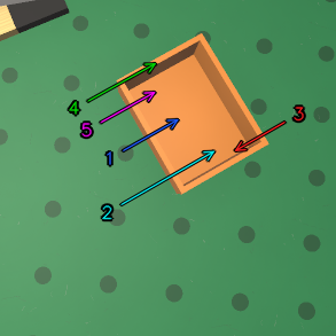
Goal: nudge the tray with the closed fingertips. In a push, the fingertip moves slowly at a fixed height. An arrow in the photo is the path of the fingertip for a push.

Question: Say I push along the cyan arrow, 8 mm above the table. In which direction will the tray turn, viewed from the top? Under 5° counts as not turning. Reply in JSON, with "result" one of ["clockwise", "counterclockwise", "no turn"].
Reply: {"result": "counterclockwise"}
